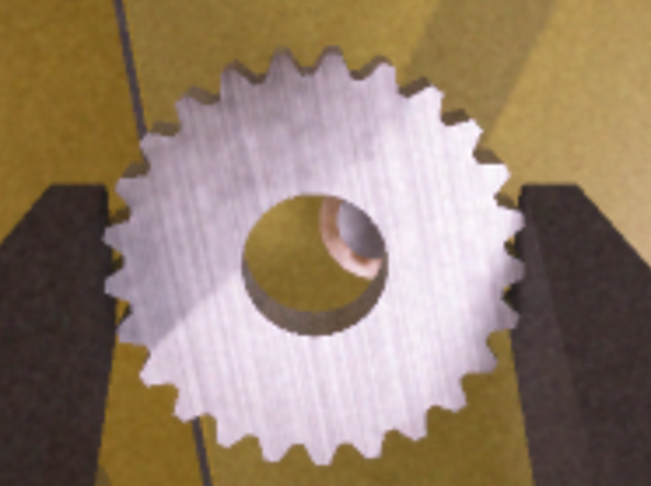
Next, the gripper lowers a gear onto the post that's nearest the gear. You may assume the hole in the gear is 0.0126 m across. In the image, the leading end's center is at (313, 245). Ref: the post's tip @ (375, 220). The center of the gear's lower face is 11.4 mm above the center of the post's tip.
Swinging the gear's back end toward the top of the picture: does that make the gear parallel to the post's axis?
yes

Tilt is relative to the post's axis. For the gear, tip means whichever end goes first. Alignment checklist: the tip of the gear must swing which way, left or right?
right

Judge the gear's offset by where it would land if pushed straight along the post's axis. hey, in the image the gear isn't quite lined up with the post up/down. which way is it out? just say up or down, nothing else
down

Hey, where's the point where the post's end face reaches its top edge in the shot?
(375, 182)

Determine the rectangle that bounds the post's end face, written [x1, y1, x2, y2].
[337, 182, 414, 259]

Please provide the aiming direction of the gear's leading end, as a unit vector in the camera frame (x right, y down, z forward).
[0.00, -0.23, 0.97]

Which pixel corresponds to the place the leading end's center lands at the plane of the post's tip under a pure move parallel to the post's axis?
(328, 240)

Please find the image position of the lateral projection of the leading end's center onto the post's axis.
(364, 223)

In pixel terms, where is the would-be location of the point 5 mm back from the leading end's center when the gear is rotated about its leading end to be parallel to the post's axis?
(306, 247)
